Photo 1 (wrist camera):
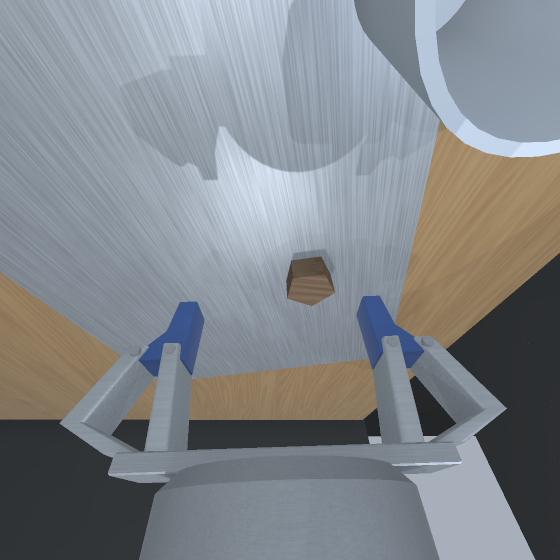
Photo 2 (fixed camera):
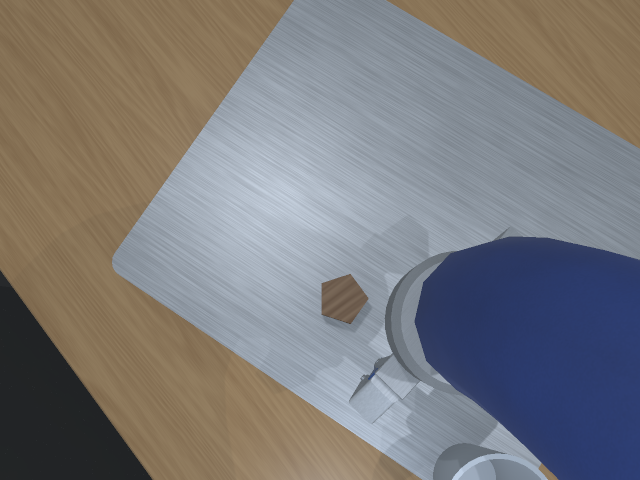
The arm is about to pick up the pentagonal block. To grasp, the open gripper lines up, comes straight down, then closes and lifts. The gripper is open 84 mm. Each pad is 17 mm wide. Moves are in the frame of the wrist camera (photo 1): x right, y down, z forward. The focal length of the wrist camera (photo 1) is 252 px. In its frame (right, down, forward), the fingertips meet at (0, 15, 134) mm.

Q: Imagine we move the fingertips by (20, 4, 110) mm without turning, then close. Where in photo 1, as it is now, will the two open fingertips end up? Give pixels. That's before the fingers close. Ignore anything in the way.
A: (257, 301) and (344, 298)

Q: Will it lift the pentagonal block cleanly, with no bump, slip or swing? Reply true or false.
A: false

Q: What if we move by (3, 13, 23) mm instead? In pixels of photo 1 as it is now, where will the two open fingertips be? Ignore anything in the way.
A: (217, 327) and (352, 323)

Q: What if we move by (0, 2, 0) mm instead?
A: (201, 315) and (359, 310)

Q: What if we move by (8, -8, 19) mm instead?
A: (223, 293) and (362, 289)

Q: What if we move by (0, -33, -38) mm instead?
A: (170, 237) and (390, 230)

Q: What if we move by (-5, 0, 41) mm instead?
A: (211, 304) and (332, 300)

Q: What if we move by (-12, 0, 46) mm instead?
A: (203, 303) and (321, 299)

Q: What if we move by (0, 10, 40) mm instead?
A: (219, 318) and (340, 314)

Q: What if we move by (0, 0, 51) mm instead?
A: (223, 302) and (337, 298)
